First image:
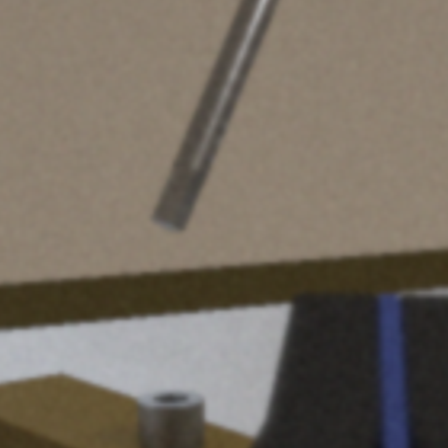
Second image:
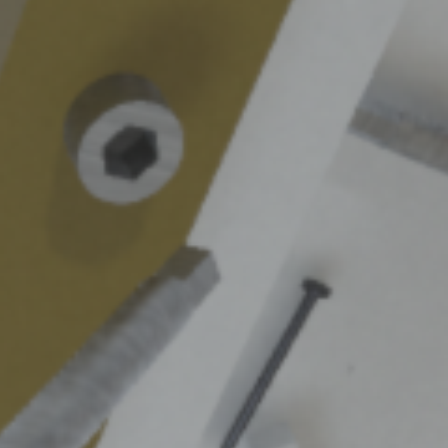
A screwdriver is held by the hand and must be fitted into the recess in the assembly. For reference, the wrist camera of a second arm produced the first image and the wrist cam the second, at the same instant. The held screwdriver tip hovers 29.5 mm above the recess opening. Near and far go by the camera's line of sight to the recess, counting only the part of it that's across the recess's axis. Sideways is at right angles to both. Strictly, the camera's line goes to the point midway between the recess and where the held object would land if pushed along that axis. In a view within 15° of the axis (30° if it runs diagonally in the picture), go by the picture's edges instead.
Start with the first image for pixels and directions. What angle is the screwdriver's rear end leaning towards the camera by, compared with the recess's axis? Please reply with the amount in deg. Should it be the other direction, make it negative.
-21
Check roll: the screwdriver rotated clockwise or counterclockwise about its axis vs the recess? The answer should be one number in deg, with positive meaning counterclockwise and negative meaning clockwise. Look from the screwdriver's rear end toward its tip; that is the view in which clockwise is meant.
12
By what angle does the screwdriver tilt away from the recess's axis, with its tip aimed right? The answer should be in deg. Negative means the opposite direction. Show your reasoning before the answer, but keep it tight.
Tip at x=167, y=226
30 mm back along its center line: x=232, y=66
If it were straight, that would be at x=162, y=41
The difference has a component of 70.7 px right
At about 6.05 px/mm, that's 70.7 / 6.05 = 11.7 mm
Its rear end leans asin(11.7 / 30) = 23° that way, so its tip points left
Final answer: -23
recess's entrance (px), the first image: x=170, y=398
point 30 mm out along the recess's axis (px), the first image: x=166, y=223
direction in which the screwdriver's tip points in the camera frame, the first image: [-0.35, 0.92, -0.18]
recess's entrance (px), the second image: x=130, y=153
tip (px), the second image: x=192, y=271
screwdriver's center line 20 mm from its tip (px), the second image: x=129, y=342
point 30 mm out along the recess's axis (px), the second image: x=195, y=273
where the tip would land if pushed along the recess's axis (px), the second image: x=129, y=153
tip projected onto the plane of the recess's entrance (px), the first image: x=170, y=398
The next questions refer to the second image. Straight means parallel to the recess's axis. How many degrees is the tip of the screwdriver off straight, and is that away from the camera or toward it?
21°, away from the camera
